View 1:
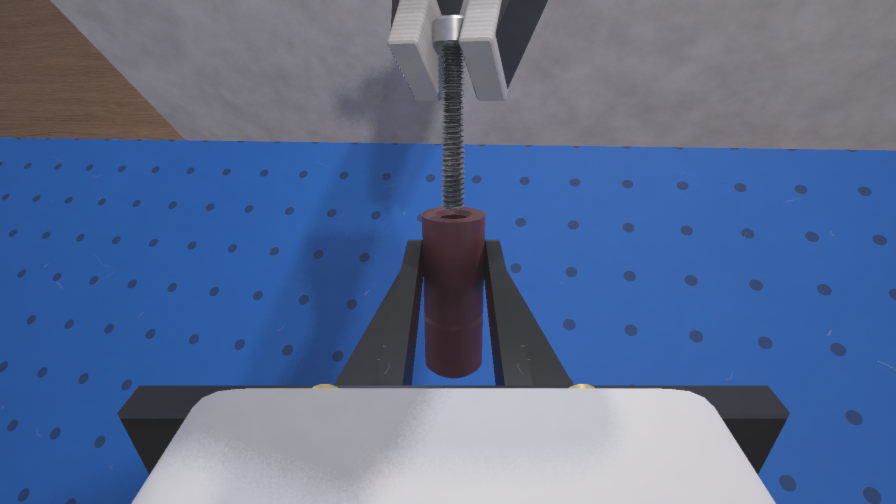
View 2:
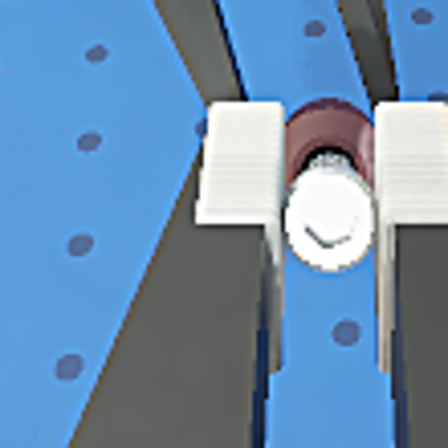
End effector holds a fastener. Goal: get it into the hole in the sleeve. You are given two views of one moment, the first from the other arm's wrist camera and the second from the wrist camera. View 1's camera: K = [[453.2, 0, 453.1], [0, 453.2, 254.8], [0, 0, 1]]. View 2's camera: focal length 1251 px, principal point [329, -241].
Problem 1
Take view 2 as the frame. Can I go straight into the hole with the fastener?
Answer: Yes. It's lined up and straight, so push it straight in.
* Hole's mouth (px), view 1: [453, 213]
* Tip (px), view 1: [453, 206]
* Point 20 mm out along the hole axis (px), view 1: [453, 134]
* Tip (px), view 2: [329, 176]
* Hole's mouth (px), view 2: [328, 175]
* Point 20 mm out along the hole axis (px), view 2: [328, 191]
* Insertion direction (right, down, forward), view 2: [0.00, 0.23, 0.97]
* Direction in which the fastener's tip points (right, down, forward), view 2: [0.00, 0.23, 0.97]
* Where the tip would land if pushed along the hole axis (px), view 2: [329, 175]
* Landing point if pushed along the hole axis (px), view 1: [453, 213]

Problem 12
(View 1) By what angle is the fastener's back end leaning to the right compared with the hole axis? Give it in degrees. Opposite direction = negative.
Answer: 0
